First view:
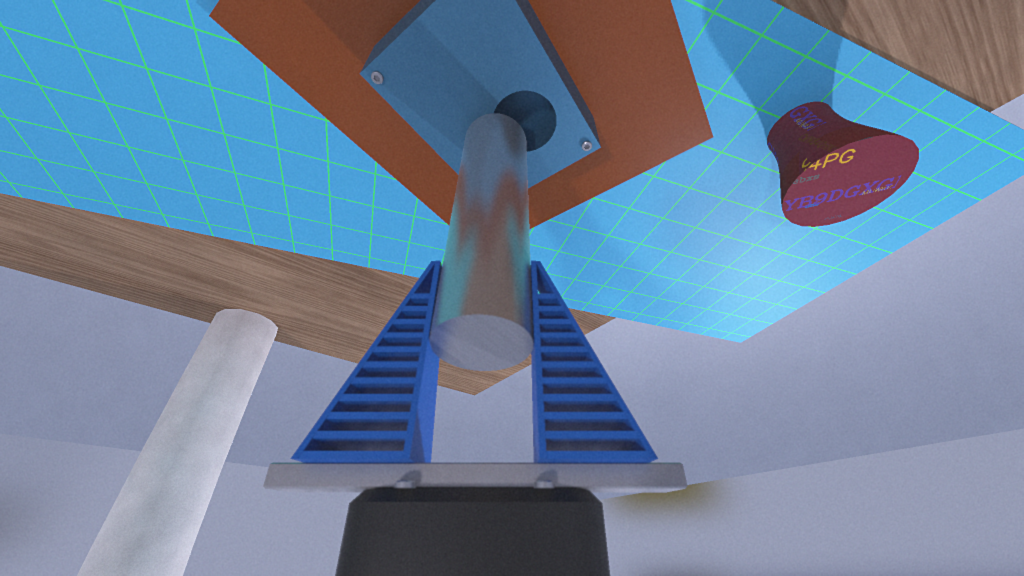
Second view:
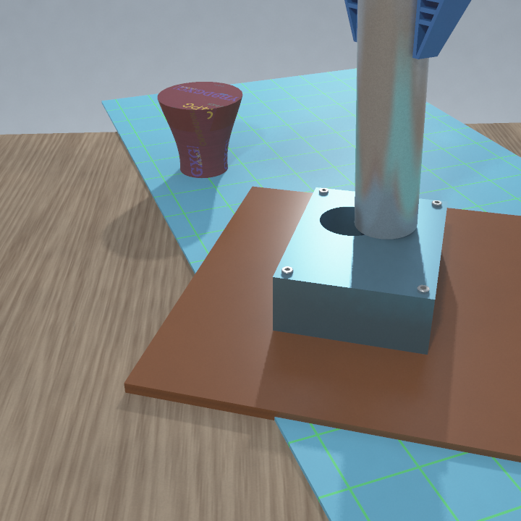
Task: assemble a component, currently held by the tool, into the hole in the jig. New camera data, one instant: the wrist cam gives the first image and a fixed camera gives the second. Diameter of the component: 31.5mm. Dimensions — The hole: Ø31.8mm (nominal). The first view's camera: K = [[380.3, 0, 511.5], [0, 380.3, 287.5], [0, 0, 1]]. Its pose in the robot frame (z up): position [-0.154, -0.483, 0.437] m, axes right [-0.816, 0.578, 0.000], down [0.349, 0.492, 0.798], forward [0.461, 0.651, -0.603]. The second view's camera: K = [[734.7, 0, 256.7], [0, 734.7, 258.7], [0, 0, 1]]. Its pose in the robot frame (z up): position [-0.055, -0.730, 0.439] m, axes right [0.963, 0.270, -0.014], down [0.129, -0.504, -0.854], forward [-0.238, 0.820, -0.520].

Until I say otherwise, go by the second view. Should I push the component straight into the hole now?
Not yet. Tilt the component's back end 2° right and 3° away from the camera, pivoting on its tip. Shift the component 17.7 mm left and 1.8 mm away from the camera. Then guide it straight in.
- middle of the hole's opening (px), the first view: (524, 123)
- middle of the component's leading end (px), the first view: (495, 143)
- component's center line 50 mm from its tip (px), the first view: (491, 203)
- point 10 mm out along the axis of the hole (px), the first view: (524, 134)
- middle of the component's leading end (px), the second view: (385, 222)
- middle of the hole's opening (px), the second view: (350, 220)
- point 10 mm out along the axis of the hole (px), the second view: (351, 203)
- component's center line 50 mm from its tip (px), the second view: (389, 131)
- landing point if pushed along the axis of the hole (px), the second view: (385, 224)
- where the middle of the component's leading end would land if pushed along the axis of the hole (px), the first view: (495, 142)
